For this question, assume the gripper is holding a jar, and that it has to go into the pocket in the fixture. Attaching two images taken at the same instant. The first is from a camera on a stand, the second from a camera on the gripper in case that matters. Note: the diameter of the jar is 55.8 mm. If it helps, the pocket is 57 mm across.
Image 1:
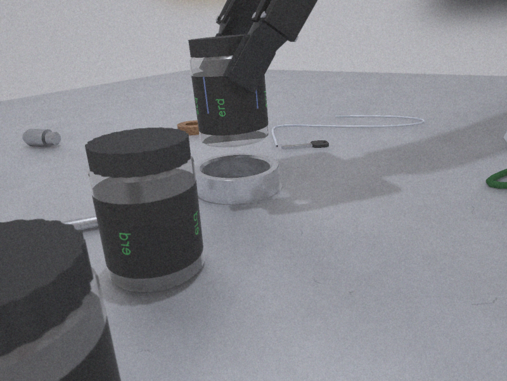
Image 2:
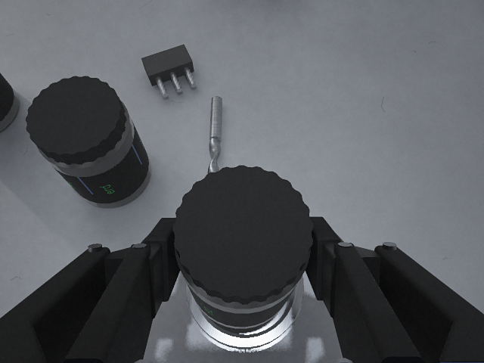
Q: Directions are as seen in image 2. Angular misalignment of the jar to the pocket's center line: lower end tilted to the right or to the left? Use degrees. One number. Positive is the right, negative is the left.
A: -1.0
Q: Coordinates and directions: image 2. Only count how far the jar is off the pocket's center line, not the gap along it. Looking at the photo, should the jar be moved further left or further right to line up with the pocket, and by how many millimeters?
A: Further right, 2.2 mm
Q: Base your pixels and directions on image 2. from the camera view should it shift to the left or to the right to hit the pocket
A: to the right
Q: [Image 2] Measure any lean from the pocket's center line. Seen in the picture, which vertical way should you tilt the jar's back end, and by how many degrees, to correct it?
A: Down, 2.0°
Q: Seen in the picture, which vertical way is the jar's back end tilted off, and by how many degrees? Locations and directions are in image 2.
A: Up, 2.0°
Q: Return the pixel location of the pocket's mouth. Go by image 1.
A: x=236, y=165
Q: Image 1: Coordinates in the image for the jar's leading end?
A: x=234, y=138
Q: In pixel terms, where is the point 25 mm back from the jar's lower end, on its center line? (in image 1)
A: x=231, y=107
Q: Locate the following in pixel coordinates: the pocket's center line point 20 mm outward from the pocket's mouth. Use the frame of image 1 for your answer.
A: x=234, y=142
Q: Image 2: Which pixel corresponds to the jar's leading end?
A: x=240, y=275
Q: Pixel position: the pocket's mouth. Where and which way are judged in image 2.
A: x=244, y=283
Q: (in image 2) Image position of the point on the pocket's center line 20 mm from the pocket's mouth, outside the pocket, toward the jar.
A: x=244, y=277
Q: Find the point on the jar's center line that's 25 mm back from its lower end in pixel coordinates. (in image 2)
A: x=241, y=263
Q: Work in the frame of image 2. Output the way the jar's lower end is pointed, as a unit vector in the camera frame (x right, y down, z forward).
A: [-0.01, 0.45, 0.89]
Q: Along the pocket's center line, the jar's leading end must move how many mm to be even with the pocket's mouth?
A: 23.7 mm
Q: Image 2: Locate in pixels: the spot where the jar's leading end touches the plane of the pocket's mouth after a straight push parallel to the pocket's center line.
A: x=241, y=283
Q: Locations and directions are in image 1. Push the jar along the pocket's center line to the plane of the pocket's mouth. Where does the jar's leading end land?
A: x=236, y=166
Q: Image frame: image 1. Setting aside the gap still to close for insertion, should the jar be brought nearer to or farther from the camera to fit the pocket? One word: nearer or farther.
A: farther
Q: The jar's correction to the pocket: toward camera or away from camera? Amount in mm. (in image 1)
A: Away from camera, 2.2 mm.
